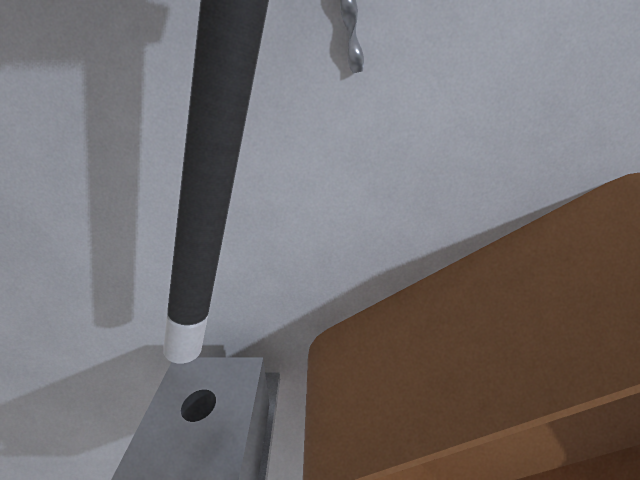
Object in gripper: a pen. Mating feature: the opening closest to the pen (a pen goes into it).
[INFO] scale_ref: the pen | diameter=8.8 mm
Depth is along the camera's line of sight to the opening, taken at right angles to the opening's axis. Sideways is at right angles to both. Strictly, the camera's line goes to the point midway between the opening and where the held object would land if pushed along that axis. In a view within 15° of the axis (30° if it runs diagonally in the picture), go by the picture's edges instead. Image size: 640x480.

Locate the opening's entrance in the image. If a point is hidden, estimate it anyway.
[198, 404]

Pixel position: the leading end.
[182, 351]

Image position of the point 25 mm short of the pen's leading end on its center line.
[194, 273]

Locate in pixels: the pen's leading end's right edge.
[196, 347]

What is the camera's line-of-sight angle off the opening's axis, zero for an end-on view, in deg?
36.8

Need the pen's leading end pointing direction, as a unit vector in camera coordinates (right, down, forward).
[-0.31, 0.83, 0.46]

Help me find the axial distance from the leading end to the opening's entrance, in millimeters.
22.6

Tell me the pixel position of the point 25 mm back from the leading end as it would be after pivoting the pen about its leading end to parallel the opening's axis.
[156, 269]

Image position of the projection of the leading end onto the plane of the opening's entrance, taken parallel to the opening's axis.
[200, 404]
